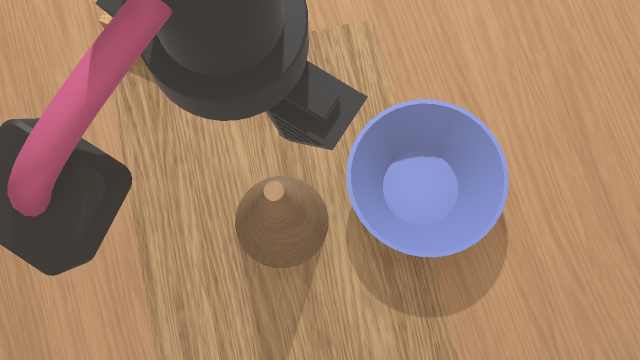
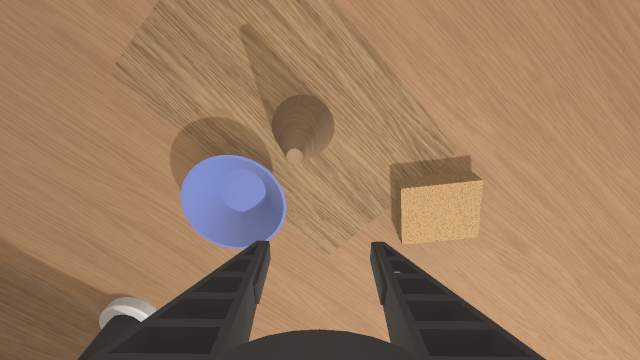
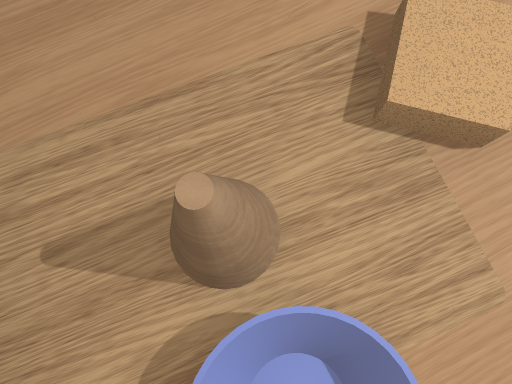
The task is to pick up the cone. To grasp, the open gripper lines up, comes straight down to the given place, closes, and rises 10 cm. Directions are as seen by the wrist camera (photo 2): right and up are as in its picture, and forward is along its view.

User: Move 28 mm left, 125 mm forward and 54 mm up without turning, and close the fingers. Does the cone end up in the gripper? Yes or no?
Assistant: No

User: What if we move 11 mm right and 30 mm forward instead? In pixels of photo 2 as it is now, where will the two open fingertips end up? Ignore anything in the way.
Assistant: (296, 238) and (380, 239)

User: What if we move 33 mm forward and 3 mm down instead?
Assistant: (279, 241) and (361, 242)

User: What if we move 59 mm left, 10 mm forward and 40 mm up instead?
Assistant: (168, 175) and (262, 176)

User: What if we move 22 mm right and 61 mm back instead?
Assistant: (306, 296) and (473, 297)
